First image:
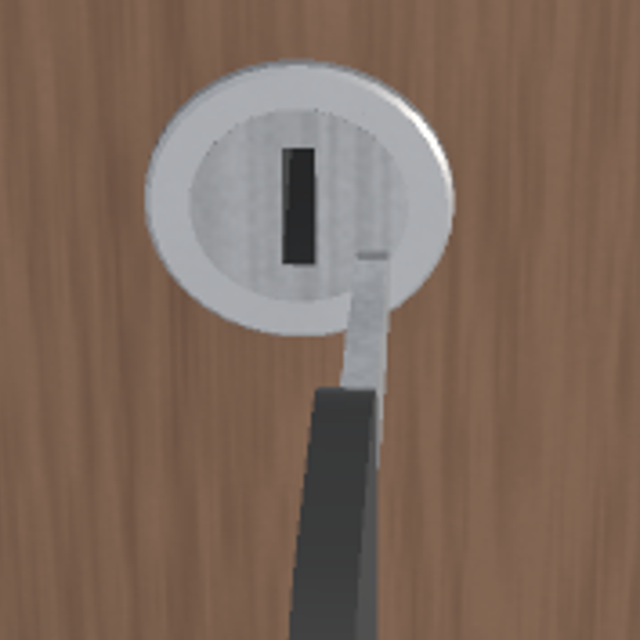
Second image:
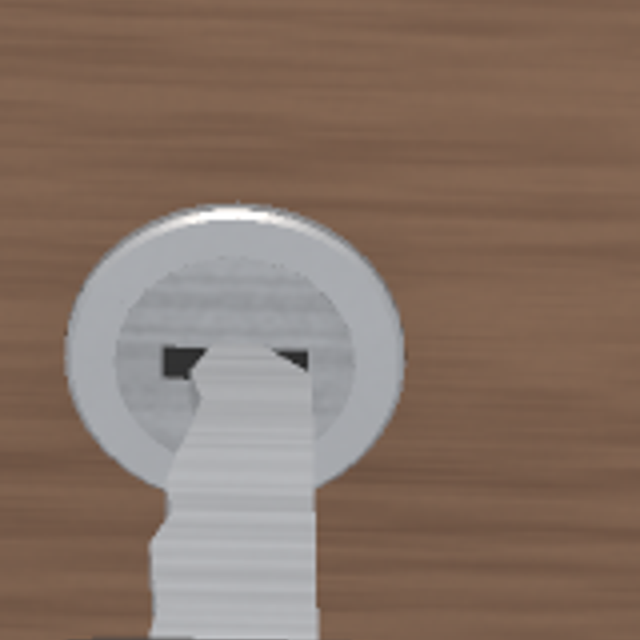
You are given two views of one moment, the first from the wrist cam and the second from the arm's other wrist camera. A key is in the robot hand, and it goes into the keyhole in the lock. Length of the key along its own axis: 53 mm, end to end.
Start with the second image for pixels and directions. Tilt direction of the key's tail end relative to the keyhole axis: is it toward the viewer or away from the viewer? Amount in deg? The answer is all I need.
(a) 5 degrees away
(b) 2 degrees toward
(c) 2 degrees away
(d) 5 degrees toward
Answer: c
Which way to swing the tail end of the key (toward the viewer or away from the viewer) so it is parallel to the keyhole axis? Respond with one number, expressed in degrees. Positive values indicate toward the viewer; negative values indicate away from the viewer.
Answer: 2
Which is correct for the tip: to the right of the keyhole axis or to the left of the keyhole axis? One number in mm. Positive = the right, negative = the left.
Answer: 0
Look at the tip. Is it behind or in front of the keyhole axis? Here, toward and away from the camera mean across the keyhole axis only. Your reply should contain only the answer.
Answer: In front
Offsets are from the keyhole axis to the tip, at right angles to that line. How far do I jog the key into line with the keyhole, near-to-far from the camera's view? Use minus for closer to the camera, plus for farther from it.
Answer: +5 mm
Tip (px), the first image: (373, 269)
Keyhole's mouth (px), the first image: (298, 206)
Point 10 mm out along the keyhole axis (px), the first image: (293, 287)
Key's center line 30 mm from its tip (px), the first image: (347, 569)
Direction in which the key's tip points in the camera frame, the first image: [0.06, -0.36, 0.93]
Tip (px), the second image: (235, 358)
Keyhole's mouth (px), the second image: (234, 364)
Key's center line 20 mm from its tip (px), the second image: (231, 575)
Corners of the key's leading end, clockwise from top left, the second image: (213, 342), (258, 343), (258, 373), (213, 372)
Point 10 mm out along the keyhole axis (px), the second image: (231, 455)
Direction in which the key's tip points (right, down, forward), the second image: [0.01, -0.39, 0.92]
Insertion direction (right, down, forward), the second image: [0.02, -0.35, 0.94]
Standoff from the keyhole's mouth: 8 mm
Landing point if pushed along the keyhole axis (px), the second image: (238, 291)
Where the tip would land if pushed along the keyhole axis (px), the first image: (373, 208)
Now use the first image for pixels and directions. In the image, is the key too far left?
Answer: No
